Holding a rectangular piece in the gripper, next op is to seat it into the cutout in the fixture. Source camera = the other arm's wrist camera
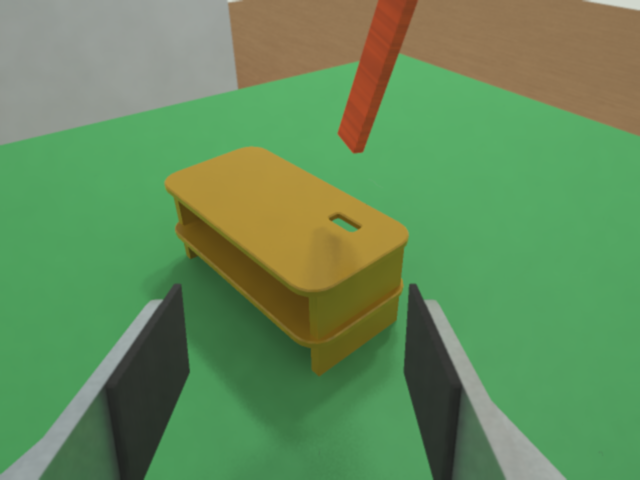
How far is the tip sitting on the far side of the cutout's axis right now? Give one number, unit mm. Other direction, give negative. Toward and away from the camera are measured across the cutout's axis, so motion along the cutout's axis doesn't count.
+4
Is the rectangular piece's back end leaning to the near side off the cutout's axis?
yes
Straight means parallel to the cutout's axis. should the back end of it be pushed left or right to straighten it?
left
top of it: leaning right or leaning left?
right
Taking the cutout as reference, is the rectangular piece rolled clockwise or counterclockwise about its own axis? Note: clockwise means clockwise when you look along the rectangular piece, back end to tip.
clockwise
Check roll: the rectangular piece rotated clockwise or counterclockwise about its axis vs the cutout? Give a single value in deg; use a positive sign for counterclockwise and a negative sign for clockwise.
-12.5
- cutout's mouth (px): [344, 221]
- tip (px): [350, 142]
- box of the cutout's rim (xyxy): [327, 211, 362, 232]
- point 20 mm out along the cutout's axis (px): [345, 155]
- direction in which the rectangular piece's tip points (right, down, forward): [-0.23, 0.68, 0.69]
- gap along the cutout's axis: 22 mm
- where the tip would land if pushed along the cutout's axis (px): [348, 214]
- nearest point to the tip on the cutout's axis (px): [345, 149]
